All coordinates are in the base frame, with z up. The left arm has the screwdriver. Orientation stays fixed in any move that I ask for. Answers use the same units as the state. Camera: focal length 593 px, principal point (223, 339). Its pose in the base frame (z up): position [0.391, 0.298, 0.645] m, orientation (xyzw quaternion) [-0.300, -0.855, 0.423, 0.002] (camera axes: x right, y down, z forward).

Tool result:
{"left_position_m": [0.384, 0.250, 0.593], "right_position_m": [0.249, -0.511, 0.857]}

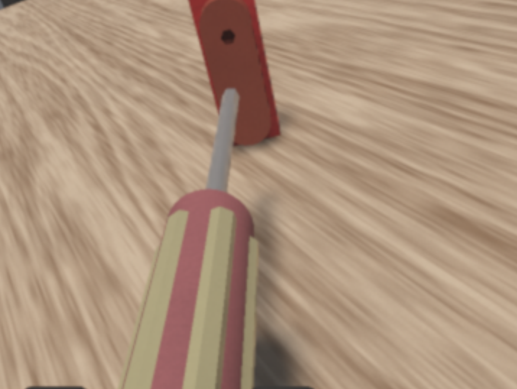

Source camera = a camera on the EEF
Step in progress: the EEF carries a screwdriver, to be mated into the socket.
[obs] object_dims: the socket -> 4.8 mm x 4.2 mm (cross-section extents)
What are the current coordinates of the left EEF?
[0.384, 0.250, 0.593]

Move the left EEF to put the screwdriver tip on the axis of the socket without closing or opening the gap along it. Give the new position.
[0.385, 0.250, 0.597]
